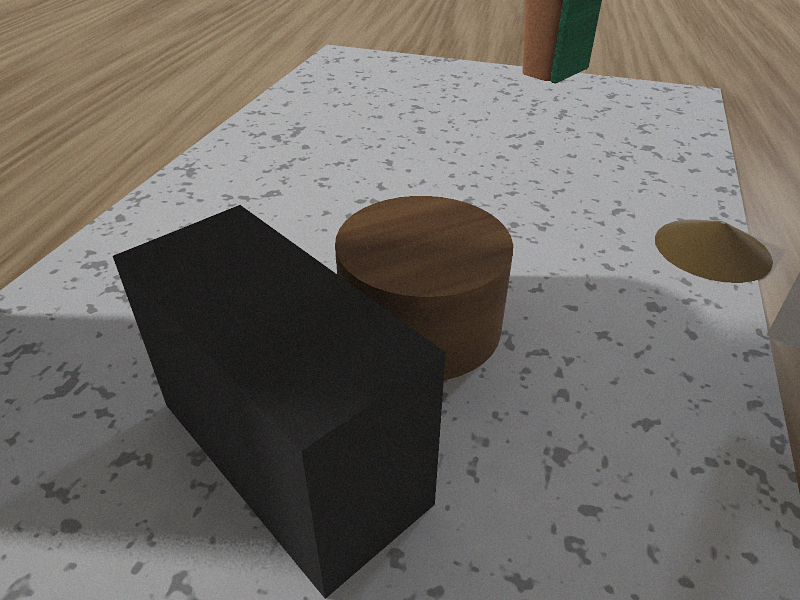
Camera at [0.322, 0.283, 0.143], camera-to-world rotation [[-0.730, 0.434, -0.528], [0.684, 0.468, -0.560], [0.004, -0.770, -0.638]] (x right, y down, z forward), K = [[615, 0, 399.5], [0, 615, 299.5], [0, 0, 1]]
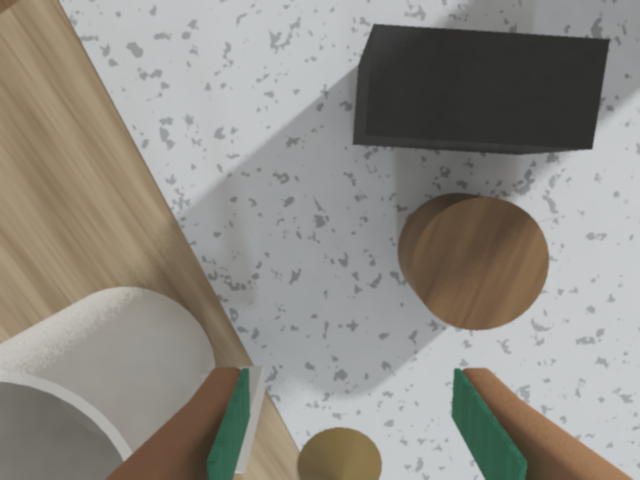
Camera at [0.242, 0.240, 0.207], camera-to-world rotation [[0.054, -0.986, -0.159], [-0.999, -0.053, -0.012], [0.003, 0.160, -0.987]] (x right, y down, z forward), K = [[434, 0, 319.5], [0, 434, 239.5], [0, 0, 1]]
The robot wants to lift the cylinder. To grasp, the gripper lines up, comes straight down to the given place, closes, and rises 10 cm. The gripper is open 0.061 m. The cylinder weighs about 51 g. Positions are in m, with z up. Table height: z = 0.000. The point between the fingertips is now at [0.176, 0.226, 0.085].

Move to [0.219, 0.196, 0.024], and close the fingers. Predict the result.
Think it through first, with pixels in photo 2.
Open fingertips: [346, 228] and [489, 228]
Their height above the table: 0.024 m
Way in: a finger hits the cylinder at [499, 251].
Answer: A finger hits the cylinder on the way in.

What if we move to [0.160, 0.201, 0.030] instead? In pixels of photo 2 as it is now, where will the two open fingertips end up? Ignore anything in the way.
[328, 364] and [468, 364]

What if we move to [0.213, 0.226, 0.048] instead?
[268, 249] and [431, 249]
